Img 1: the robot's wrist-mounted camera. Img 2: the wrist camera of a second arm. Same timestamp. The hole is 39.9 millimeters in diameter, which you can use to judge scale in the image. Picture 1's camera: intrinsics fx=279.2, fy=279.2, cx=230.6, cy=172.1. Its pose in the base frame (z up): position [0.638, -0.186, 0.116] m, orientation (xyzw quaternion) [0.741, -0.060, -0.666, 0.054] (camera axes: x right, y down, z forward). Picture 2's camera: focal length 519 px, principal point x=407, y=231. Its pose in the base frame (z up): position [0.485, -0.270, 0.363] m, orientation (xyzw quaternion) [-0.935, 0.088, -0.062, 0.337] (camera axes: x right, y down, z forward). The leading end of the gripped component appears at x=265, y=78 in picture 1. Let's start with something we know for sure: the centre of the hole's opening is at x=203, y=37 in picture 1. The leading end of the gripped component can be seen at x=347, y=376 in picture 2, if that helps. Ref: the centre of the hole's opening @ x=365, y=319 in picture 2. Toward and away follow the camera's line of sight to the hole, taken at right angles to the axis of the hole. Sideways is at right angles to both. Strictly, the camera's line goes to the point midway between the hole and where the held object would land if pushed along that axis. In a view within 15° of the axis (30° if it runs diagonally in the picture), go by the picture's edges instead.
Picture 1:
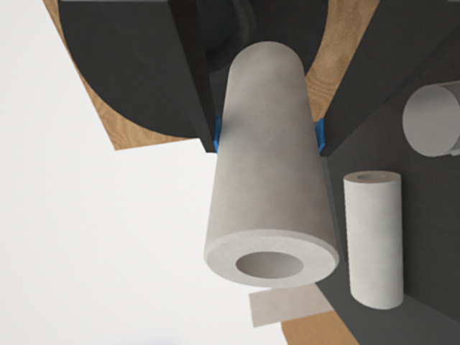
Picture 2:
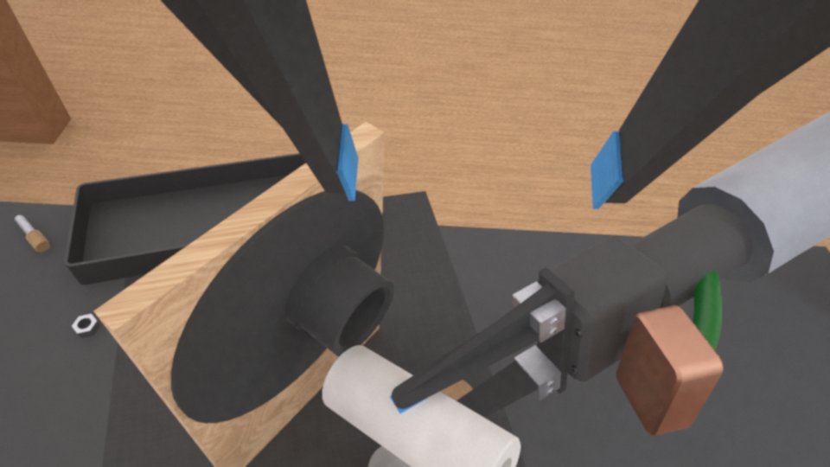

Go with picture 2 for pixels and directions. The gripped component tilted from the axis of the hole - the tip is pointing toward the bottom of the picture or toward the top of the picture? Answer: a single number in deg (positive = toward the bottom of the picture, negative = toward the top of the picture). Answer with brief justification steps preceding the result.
Tip at x=347, y=376
50 mm back along its center line: x=414, y=420
If it were straight, that would be at x=414, y=432
The difference has a component of 10.1 px toward the top of the picture
At about 1.92 px/mm, that's 10.1 / 1.92 = 5.3 mm
Its tail end leans asin(5.3 / 50) = 6° that way, so its tip points toward the bottom of the picture
=> 6
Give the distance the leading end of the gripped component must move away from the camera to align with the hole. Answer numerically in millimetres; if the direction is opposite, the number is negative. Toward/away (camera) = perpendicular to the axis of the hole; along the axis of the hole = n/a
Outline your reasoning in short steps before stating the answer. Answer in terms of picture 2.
Picture 2: tip at x=347, y=376, hole at x=365, y=319
Picture 1: tip at x=265, y=78, hole at x=203, y=37
Let g be the gap along the axis, d the offset away from picture 2's camera, and s the offset downward in picture 2
s ≈ 31.6 mm
In picture 2 it looks 11.8 mm out along the axis: 0.94 g + 0.34 d - 0.02 s = 11.8
In picture 1 it looks 25.6 mm across the axis (right is positive): 0.99 d + 0.16 s = 25.6
Solving: g = 5.7 mm, d = 20.8 mm
=> -20.8
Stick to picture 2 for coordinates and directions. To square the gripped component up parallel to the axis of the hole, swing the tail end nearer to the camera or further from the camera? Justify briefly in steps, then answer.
If it were straight, the gripped component would be seen about 72° from end-on
It's seen about 58° from end-on
Its tail end leans 72 - 58 = 14° nearer to the camera, so its tip points further from the camera
=> Further
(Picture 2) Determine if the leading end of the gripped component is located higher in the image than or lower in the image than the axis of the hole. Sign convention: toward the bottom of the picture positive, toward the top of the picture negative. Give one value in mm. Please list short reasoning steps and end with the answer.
Tip at x=347, y=376, hole at x=365, y=319
Gap along the axis ≈ 5.7 mm
Pushed straight in, it lands at x=340, y=370
Its miss has a component of 56.2 px toward the bottom of the picture
Scale that way ≈ 1.78 px/mm
Offset = 56.2 / 1.78 = 31.6 mm
=> 31.6
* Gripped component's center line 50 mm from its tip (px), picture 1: x=266, y=143
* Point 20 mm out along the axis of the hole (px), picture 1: x=209, y=58
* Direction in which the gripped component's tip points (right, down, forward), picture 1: [0.07, -0.76, 0.65]
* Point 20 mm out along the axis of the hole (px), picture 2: x=392, y=339
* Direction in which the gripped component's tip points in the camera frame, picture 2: [-0.78, -0.31, 0.54]
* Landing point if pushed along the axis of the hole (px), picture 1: x=262, y=73
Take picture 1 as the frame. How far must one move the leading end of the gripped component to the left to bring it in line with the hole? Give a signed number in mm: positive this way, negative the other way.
20.6
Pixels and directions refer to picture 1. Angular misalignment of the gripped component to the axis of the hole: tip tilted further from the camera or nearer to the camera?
Further
